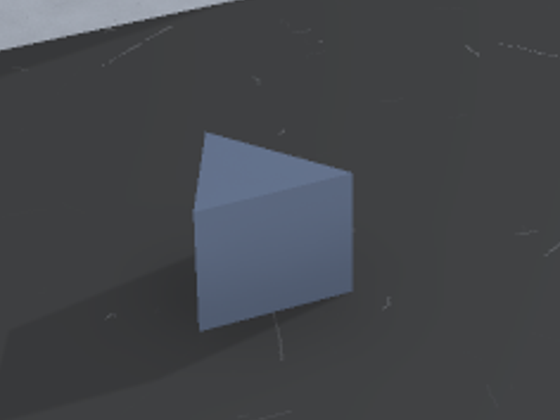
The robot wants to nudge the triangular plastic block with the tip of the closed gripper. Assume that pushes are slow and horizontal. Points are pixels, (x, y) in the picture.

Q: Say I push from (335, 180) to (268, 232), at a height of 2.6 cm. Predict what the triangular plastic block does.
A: It slides, and turns clockwise by about 55° (seen from above).
